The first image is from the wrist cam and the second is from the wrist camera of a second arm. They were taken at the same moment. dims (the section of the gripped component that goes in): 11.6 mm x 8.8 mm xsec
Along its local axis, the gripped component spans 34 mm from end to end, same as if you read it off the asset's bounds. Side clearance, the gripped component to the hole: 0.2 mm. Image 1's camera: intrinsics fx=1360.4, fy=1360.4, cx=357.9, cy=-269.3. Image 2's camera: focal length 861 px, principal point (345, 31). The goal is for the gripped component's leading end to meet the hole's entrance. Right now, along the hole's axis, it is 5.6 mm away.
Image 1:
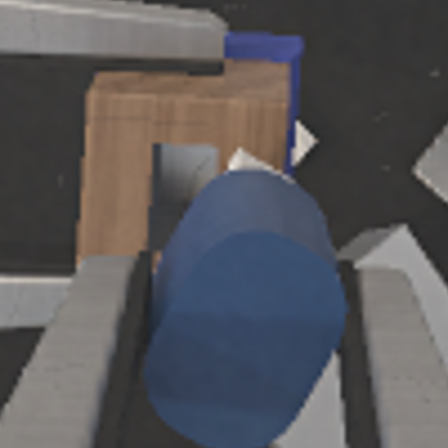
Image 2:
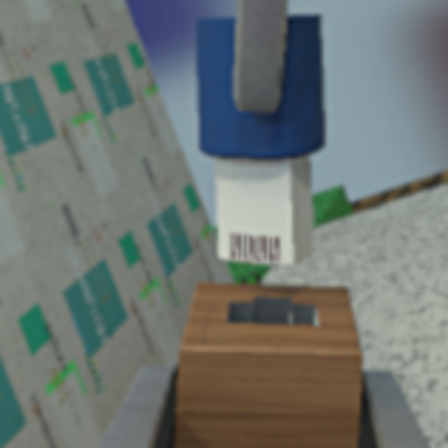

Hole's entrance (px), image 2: (272, 313)
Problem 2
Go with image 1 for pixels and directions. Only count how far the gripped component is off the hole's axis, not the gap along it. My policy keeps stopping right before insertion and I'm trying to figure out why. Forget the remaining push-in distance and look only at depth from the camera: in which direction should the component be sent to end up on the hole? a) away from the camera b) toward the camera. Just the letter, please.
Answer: a
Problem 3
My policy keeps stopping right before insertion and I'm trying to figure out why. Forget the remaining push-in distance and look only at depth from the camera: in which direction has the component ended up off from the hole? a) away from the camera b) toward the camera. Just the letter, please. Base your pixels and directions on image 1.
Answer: b
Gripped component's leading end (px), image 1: (236, 212)
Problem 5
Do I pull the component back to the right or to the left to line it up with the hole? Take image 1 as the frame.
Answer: left
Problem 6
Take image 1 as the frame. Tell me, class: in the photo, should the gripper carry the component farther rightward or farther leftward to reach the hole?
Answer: It should carry it farther leftward.
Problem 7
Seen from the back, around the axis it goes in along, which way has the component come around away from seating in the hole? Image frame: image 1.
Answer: Clockwise
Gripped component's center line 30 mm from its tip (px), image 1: (244, 322)
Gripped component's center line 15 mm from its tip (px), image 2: (263, 150)
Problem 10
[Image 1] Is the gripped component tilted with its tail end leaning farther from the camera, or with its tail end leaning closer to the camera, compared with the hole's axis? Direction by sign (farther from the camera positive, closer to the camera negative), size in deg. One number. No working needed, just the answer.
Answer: -5
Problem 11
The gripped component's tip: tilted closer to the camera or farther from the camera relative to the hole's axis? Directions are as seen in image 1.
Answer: Farther
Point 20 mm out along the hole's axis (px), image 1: (166, 281)
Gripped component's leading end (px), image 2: (266, 257)
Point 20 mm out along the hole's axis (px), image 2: (280, 166)
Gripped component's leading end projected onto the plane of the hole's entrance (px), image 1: (238, 192)
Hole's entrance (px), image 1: (182, 199)
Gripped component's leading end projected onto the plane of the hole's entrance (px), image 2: (264, 296)
